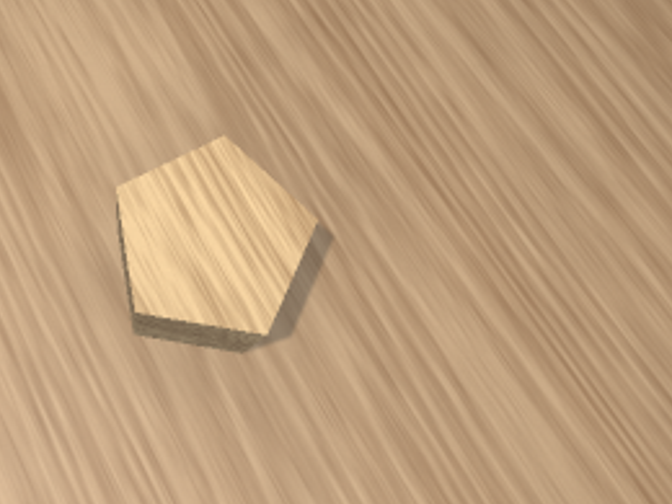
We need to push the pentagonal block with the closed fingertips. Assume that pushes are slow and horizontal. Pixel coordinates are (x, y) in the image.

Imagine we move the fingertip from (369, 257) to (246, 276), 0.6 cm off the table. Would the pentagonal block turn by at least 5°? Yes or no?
No
